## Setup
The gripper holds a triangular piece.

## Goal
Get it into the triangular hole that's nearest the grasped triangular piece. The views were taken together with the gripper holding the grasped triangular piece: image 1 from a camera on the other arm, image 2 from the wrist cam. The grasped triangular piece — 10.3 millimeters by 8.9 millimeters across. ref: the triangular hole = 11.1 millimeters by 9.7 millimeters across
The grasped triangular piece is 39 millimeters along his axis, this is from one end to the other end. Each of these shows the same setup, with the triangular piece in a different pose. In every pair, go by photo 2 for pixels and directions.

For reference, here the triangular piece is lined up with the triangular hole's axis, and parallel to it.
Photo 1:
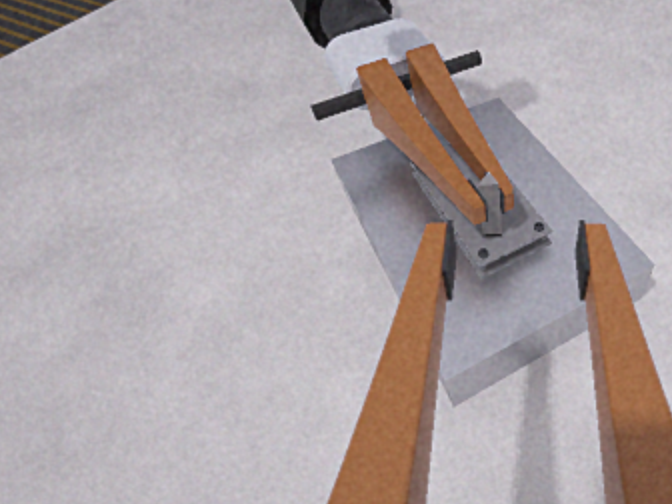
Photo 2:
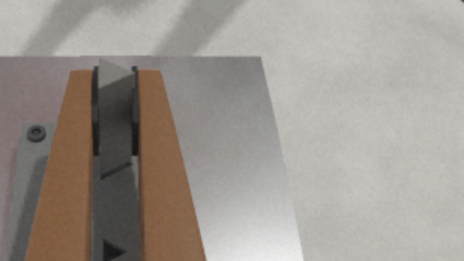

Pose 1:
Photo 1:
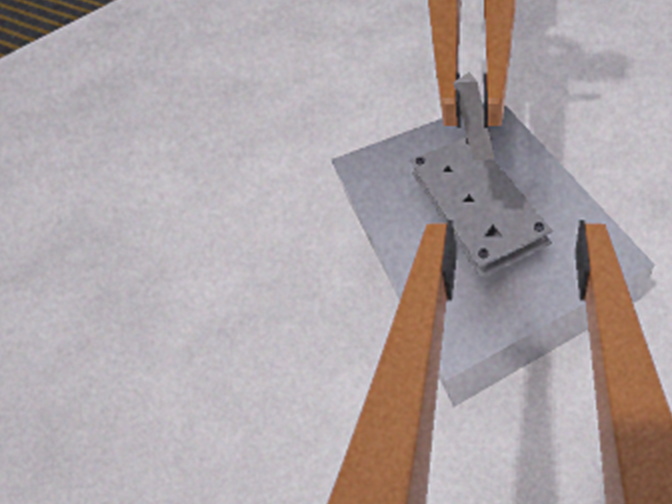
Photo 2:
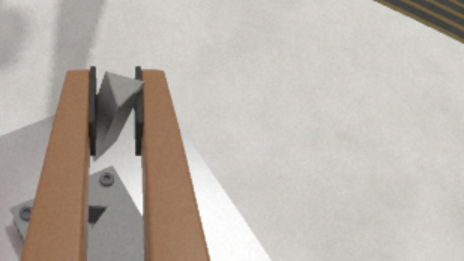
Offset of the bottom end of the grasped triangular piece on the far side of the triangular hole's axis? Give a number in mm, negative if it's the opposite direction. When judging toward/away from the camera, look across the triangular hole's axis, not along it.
-2

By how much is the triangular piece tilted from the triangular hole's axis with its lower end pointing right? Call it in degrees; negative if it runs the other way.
-8

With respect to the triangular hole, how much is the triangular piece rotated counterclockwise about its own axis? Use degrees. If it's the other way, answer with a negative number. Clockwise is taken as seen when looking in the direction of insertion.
-8
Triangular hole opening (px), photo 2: (93, 213)

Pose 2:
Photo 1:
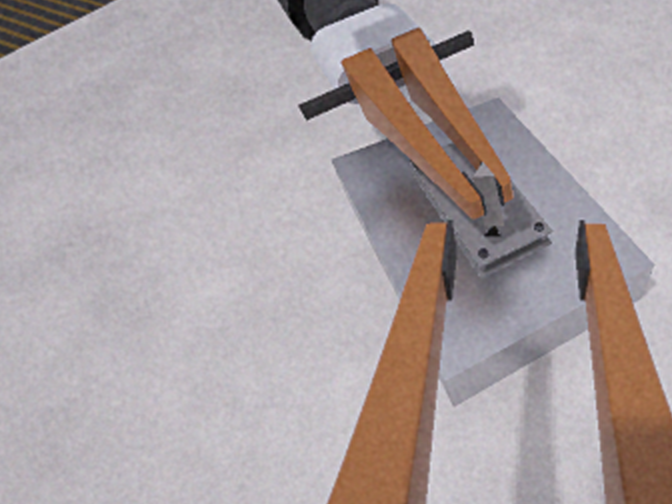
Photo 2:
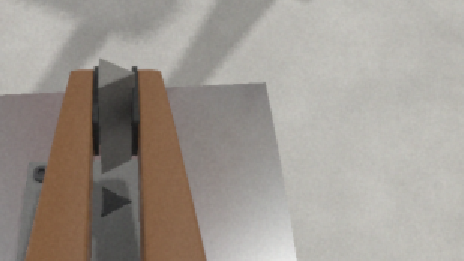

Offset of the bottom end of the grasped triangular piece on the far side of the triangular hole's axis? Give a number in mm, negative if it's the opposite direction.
+5

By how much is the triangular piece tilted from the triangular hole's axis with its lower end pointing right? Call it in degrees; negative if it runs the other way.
-5

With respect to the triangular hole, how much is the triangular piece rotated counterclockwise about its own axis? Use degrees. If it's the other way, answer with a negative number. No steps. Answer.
+1
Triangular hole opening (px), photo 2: (112, 202)

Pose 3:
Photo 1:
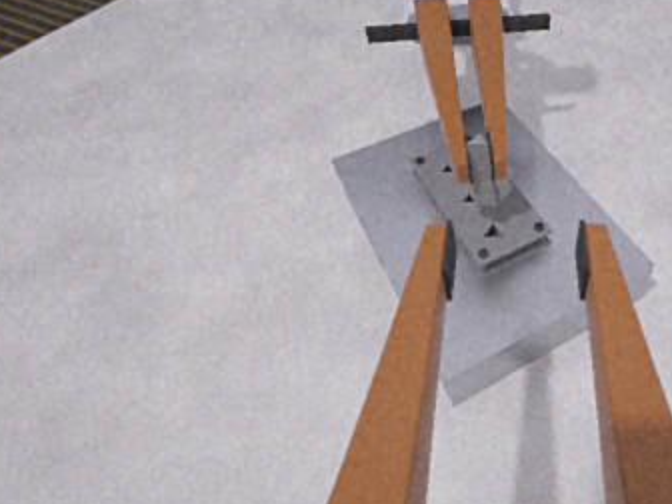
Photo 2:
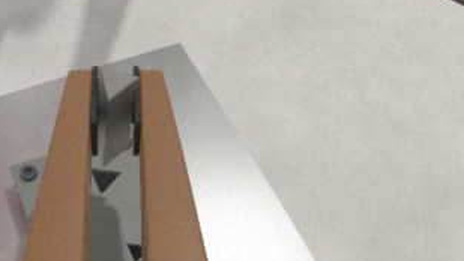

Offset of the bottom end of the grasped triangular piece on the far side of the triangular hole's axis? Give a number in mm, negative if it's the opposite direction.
-3

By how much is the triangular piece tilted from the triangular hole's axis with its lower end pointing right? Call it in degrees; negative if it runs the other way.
-2

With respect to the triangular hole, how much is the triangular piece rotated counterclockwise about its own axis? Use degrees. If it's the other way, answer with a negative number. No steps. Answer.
-9
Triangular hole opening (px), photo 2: (104, 178)
